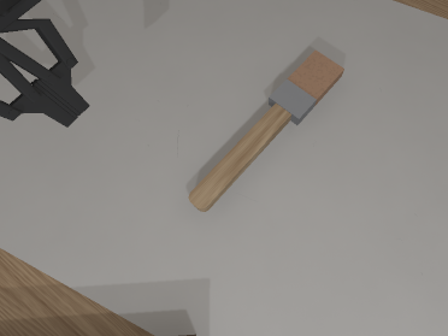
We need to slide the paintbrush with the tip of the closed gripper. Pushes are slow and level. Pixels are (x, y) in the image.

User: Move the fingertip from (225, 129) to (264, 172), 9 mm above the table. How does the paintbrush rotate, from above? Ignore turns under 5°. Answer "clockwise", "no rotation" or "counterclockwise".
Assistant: counterclockwise
